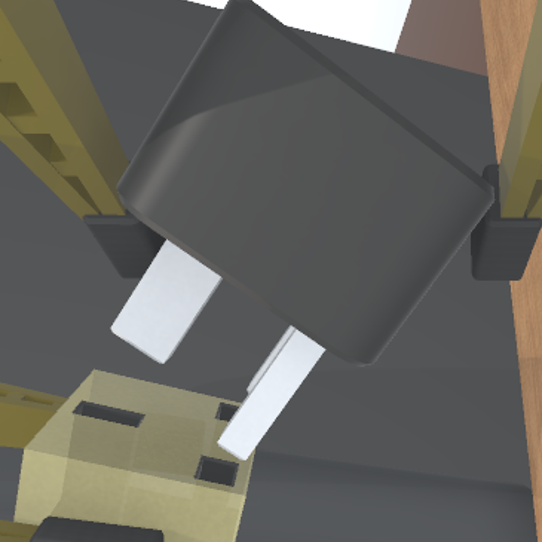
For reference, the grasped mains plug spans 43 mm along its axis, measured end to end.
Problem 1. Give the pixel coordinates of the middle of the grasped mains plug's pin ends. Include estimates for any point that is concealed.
x=188, y=377
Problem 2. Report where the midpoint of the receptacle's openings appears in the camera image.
x=161, y=425
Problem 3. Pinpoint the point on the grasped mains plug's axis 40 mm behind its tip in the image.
x=361, y=120
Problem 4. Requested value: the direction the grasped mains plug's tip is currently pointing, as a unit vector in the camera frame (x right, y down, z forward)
[-0.59, 0.77, 0.24]
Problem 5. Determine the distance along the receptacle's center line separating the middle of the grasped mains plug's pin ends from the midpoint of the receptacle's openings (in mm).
10.8 mm
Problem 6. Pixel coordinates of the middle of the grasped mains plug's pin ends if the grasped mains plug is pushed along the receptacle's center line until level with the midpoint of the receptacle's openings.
x=173, y=450
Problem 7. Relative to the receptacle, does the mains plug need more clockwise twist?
No.
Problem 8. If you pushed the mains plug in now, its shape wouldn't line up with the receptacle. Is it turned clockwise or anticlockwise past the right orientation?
It's turned clockwise past it.
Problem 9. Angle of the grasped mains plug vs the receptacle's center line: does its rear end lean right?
yes
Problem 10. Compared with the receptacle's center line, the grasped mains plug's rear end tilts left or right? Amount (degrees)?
right, 20.3°
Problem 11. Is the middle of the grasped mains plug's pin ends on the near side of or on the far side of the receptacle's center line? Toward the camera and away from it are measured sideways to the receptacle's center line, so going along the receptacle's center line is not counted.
near side
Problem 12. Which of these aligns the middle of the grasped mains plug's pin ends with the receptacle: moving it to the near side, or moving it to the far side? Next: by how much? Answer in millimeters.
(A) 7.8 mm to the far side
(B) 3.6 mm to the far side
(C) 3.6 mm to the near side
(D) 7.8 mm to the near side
A
